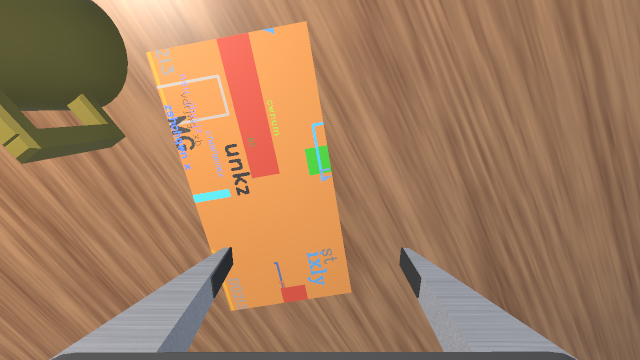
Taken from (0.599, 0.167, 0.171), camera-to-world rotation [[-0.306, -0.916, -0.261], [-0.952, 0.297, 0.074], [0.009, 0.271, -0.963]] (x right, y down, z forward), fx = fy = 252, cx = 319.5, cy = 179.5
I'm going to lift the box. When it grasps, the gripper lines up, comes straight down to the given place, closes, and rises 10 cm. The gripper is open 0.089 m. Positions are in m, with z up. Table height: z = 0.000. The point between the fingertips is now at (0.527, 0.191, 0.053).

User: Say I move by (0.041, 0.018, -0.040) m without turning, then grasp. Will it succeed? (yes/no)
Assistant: yes

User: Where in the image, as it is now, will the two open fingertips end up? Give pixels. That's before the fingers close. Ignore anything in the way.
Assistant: (201, 176) and (339, 176)
